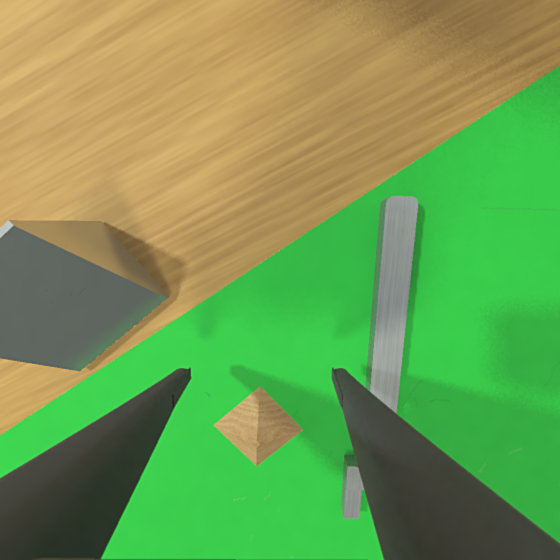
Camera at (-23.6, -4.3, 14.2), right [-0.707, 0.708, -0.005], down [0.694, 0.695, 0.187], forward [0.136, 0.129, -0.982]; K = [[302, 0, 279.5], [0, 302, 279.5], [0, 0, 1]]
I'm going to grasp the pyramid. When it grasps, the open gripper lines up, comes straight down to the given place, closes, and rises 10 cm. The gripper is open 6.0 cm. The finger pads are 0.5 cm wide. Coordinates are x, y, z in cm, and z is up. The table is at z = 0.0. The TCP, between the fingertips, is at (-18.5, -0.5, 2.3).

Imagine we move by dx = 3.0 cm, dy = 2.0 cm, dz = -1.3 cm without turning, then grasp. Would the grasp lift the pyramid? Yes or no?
No

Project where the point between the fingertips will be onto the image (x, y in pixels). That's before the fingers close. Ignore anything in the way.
(249, 427)

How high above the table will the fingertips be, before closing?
1.0 cm

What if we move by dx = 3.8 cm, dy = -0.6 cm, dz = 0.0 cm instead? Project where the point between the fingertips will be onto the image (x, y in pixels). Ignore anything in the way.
(191, 420)

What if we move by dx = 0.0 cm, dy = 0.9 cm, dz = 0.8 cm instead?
(275, 397)

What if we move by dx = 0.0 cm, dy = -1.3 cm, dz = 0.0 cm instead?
(238, 352)

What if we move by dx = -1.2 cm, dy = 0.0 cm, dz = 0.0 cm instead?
(281, 353)

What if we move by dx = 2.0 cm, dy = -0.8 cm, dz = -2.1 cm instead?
(223, 368)
